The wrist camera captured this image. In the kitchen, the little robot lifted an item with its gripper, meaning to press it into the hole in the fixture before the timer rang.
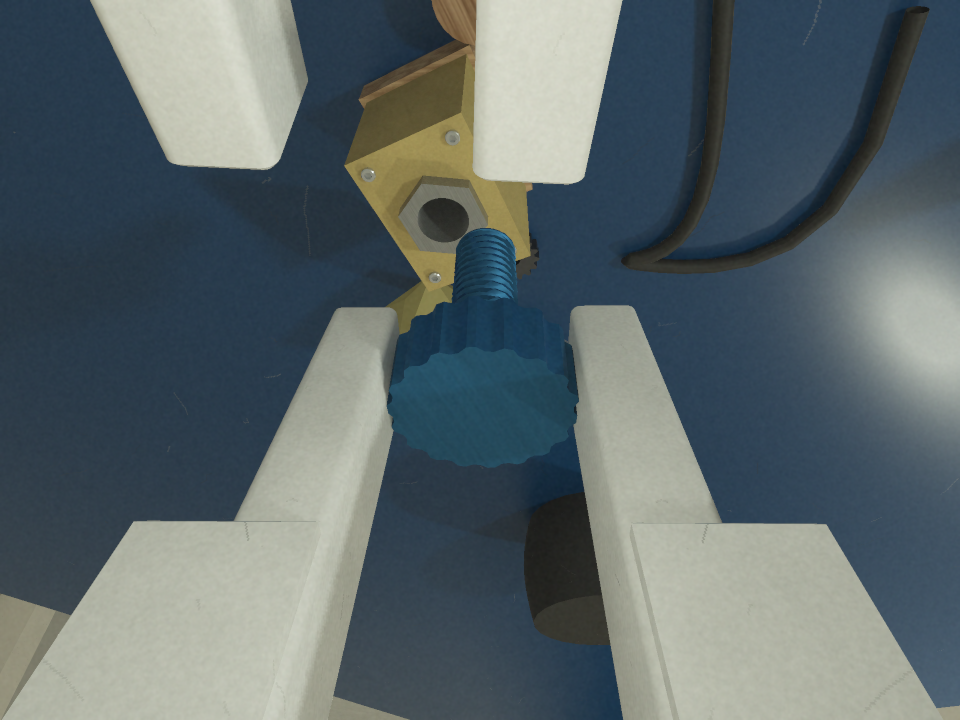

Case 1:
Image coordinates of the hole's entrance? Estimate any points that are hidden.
[443, 220]
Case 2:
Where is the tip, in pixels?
[485, 251]
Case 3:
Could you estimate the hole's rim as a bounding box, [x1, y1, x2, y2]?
[417, 197, 469, 242]
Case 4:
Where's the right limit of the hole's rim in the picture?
[469, 222]
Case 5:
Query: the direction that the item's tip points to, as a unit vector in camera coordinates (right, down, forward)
[0.02, -0.73, 0.68]
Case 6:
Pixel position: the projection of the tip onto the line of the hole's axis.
[434, 296]
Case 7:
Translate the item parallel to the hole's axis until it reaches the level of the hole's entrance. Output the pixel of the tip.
[487, 177]
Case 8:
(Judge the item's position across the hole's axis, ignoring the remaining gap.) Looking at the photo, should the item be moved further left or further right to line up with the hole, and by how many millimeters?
Further left, 12.9 mm
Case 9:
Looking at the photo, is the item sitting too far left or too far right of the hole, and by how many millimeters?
Too far right, 12.9 mm
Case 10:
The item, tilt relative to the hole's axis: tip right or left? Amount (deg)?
0°
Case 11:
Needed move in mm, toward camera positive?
-16.6 mm
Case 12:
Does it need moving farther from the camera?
Yes.
